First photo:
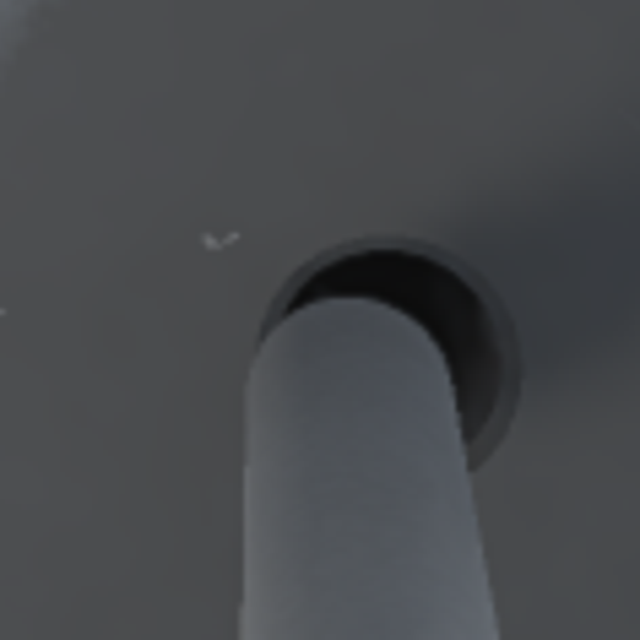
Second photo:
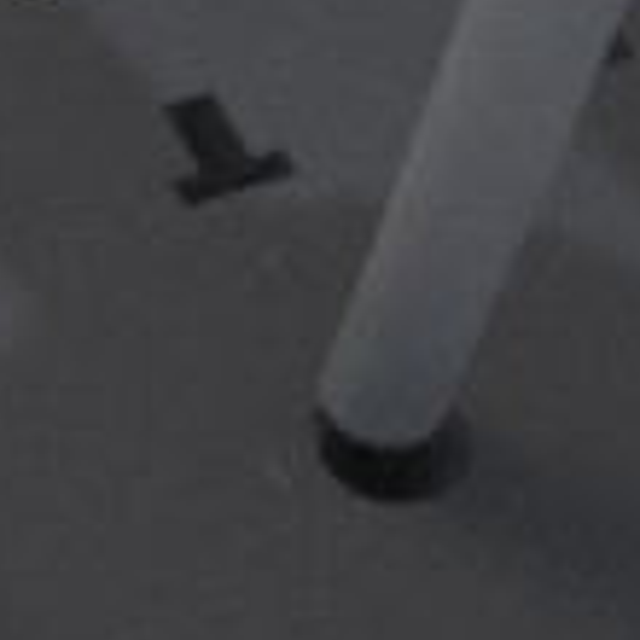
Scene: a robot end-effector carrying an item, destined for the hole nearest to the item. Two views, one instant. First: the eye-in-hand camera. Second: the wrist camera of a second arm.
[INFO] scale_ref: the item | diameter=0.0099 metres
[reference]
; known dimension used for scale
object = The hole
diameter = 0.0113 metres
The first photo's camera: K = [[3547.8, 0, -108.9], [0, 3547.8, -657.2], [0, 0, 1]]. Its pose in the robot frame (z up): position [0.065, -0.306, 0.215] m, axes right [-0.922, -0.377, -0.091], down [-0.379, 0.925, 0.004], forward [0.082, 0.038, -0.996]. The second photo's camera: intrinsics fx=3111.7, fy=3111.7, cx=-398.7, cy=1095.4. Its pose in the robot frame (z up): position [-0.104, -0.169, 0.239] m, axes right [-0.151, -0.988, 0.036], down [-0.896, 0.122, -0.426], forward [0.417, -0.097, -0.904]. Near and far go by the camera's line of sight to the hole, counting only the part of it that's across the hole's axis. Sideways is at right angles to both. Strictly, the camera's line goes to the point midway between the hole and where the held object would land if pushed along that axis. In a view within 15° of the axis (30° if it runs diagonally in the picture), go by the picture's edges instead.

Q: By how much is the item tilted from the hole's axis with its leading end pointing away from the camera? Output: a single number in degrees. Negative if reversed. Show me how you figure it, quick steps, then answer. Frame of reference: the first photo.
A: Leading end at [349, 400]
30 mm back along its center line: [367, 613]
If it were straight, that would be at [378, 627]
The difference has a component of 14.7 px nearer to the camera
At about 25.21 px/mm, that's 14.7 / 25.21 = 0.6 mm
Its rear end leans asin(0.6 / 30) = 1° that way, so its leading end points further from the camera
=> +1
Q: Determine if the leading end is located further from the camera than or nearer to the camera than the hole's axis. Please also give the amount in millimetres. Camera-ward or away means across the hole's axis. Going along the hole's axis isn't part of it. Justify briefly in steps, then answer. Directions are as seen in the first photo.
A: The first photo: leading end at [349, 400], hole at [388, 368]
The second photo: leading end at [382, 396], hole at [391, 440]
Let g be the gap along the axis, d the offset away from the first photo's camera, and s the offset to the right in the first photo
s ≈ -2.1 mm
In the first photo it looks 1.2 mm out along the axis: 0.28 g + 0.96 d + 0.02 s = 1.2
In the second photo it looks 2.9 mm out along the axis: 0.64 g - 0.69 d - 0.34 s = 2.9
Solving: g = 3.7 mm, d = 0.2 mm
=> further, 0.2 mm
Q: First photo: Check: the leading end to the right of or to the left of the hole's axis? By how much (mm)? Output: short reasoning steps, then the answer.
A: Leading end at [349, 400], hole at [388, 368]
Gap along the axis ≈ 3.6 mm
Pushed straight in, it lands at [346, 378]
Its miss has a component of 42.5 px to the left
Scale that way ≈ 20.41 px/mm
Offset = 42.5 / 20.41 = 2.1 mm
=> left, 2.1 mm
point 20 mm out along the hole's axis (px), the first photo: [410, 502]
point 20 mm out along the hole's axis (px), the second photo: [463, 273]
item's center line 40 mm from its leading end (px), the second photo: [541, 13]
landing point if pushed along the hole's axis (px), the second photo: [370, 424]
